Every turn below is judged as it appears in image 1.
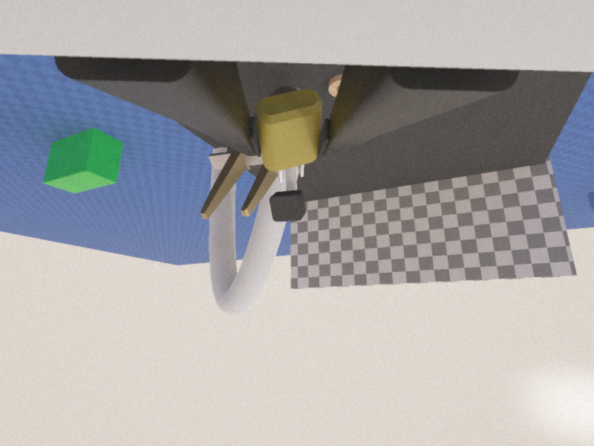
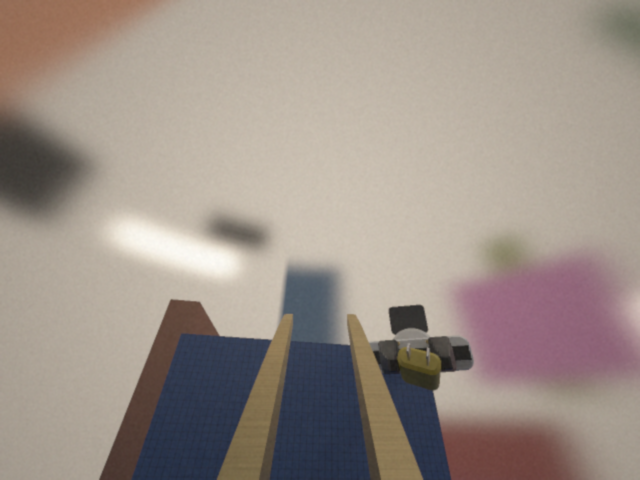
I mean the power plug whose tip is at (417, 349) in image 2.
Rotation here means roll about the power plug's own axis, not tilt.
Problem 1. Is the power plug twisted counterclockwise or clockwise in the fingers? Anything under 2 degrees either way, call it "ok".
counterclockwise
